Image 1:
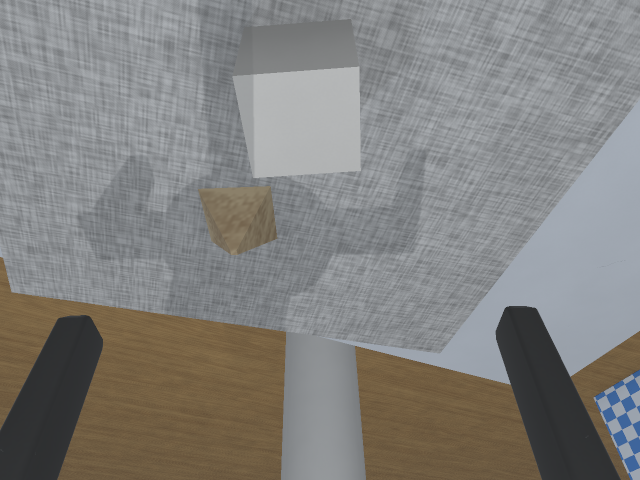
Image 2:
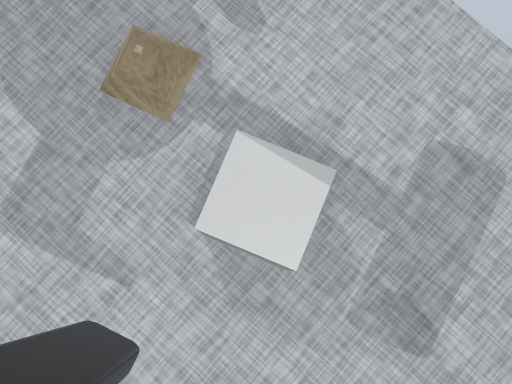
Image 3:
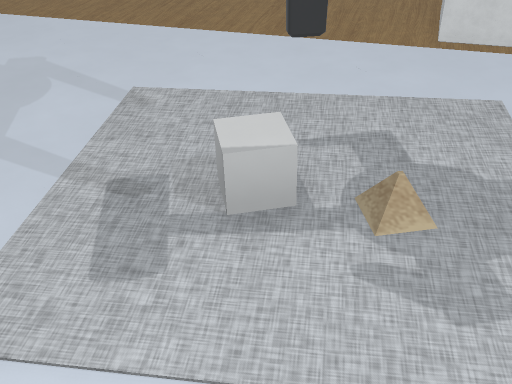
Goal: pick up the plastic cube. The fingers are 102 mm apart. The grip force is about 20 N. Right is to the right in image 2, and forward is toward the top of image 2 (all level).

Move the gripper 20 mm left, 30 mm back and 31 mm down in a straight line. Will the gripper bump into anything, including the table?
No.
